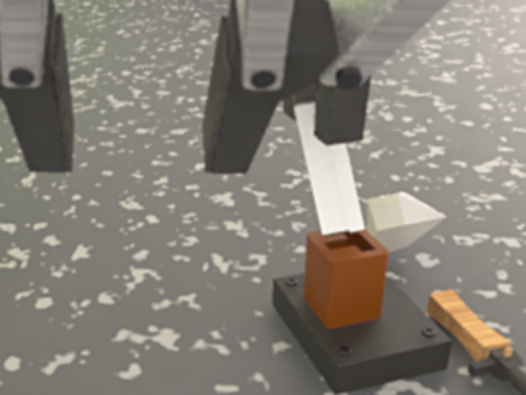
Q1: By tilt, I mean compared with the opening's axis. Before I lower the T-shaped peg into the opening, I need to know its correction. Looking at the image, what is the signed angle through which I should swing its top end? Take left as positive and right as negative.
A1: -16°
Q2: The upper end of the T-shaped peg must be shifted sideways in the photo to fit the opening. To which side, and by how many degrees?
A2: Right, 16°
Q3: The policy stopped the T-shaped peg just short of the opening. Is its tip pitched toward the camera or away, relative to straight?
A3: Its tip is pitched toward the camera.
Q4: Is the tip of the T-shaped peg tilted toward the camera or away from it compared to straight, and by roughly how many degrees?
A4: Toward the camera, 19°
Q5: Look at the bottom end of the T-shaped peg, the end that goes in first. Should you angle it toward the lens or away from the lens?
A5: away
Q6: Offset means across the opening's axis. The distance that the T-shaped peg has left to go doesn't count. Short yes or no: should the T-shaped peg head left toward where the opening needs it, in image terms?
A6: No
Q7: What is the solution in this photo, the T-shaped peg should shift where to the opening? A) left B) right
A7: B
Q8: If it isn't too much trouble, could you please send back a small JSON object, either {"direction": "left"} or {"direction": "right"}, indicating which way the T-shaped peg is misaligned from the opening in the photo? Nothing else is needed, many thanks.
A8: {"direction": "left"}
